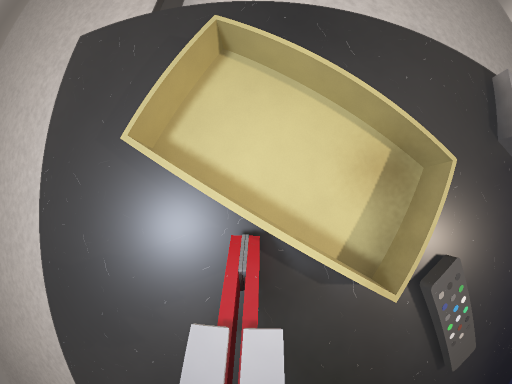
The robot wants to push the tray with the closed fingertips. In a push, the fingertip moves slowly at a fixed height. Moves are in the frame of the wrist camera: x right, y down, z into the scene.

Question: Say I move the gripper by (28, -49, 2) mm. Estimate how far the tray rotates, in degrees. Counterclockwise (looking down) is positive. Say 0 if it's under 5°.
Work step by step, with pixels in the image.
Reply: The push goes from (246, 245) to (288, 171).
In the image, it goes mostly up.
The center of mass is at (302, 150).
The push's line passes through the center of mass.
Pushing up, through the center of mass, slides it with almost no turn.
Answer: 0

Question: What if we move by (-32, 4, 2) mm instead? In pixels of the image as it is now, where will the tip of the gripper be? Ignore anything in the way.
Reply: (199, 248)

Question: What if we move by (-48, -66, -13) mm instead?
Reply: (170, 144)
